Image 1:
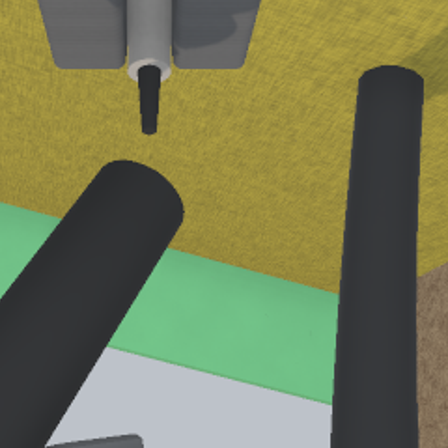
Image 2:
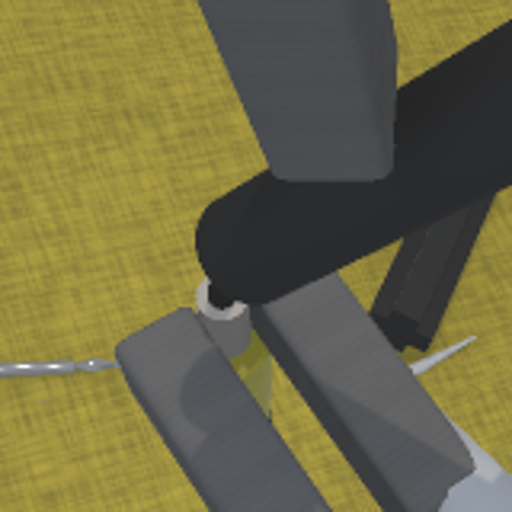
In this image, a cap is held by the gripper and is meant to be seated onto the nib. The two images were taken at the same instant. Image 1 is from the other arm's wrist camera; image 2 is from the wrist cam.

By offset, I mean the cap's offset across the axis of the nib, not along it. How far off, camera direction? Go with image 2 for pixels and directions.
2.6 mm too close to the camera.
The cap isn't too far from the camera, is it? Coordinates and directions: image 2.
No, it isn't.
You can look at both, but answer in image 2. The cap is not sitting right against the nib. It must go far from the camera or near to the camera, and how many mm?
Far from the camera, by 2.6 mm.
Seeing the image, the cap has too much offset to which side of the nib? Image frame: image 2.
The right
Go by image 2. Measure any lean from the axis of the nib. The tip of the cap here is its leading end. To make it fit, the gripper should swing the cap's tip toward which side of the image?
Right
